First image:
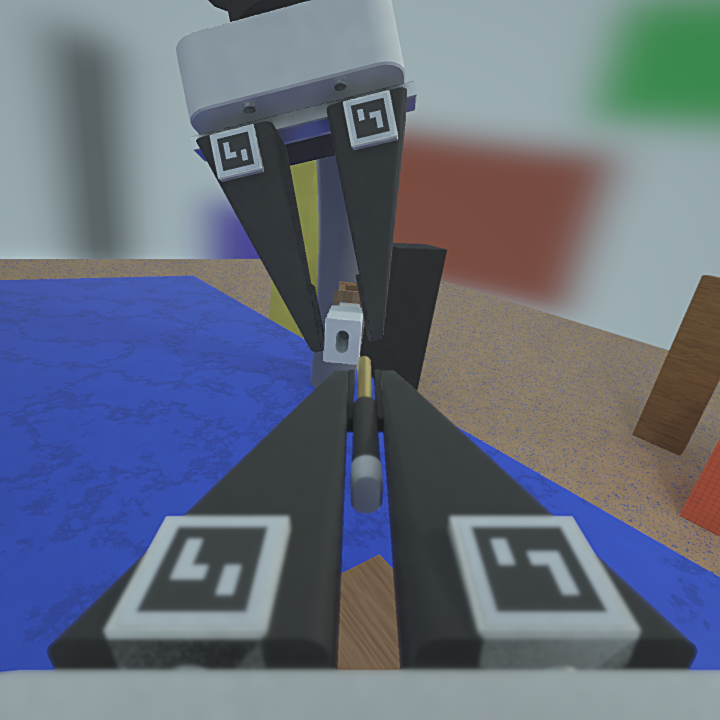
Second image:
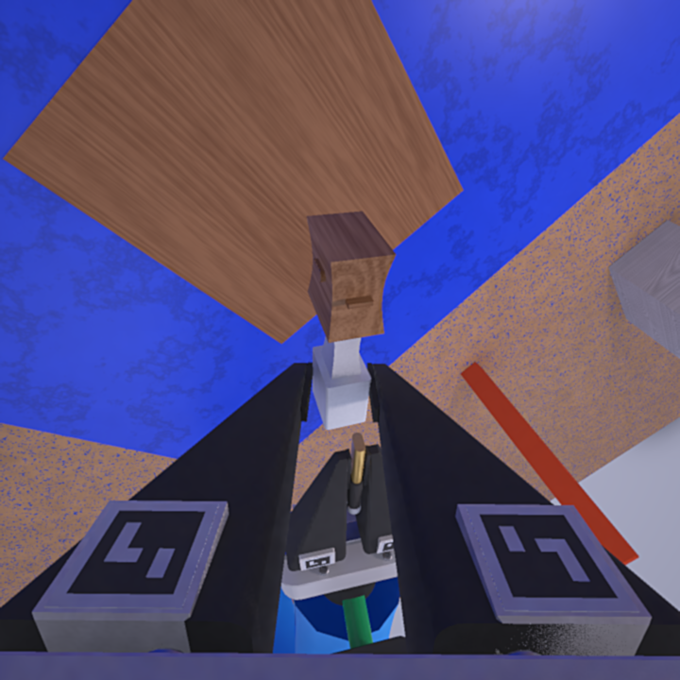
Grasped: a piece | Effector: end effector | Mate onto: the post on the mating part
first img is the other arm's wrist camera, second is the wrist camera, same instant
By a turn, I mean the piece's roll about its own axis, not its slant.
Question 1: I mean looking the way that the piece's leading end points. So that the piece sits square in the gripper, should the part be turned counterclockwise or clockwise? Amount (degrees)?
clockwise, 17 degrees
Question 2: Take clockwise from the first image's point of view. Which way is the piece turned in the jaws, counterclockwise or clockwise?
clockwise
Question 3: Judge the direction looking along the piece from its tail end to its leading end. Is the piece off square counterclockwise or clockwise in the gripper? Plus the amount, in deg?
counterclockwise, 17 degrees
